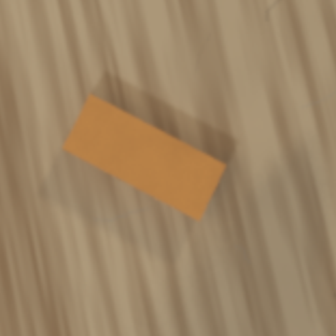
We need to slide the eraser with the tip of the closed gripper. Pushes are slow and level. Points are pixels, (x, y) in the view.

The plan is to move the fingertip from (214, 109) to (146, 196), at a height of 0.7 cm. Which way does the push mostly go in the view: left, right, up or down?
down

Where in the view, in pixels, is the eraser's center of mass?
(143, 156)

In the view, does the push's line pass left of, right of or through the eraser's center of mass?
Right of it

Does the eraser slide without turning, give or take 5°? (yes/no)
no
